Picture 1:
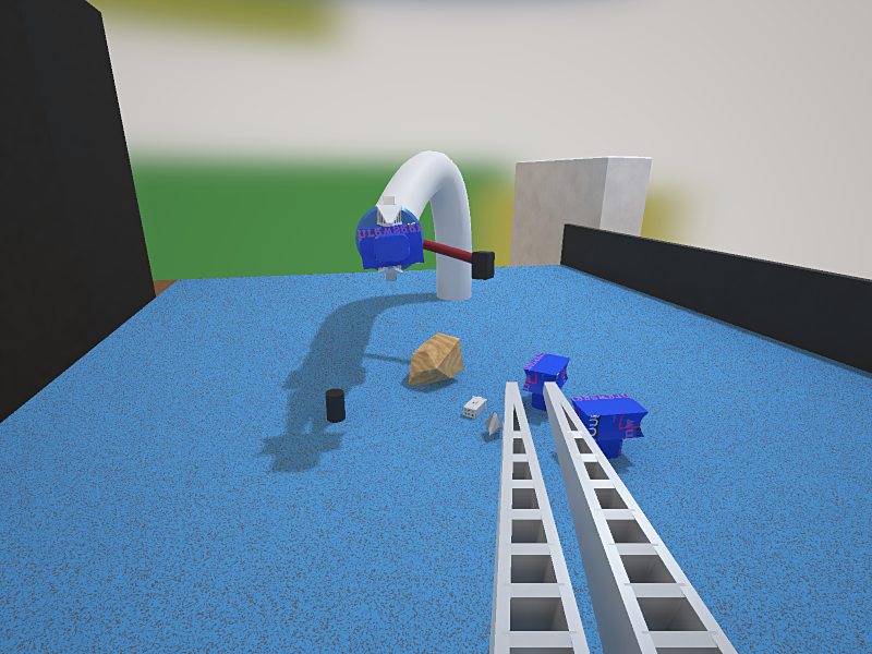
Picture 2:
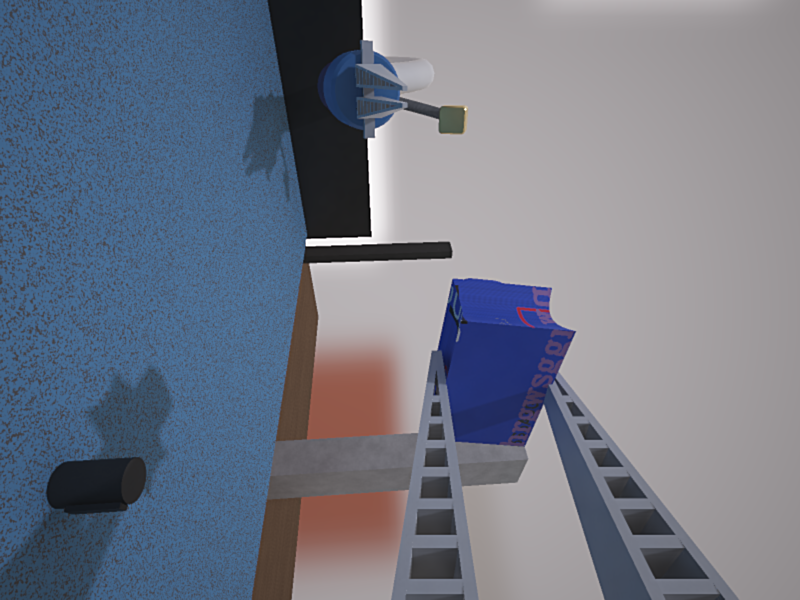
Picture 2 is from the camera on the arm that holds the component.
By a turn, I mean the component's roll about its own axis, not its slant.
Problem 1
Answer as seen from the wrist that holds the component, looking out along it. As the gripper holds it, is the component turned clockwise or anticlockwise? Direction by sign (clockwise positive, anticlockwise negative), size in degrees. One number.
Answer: 6.3

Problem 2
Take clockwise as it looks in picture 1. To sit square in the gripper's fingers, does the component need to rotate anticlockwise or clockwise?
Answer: Clockwise

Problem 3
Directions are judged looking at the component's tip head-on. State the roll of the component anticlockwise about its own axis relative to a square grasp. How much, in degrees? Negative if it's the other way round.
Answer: 6.3

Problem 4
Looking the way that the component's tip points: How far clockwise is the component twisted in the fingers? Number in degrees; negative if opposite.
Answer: 6.3
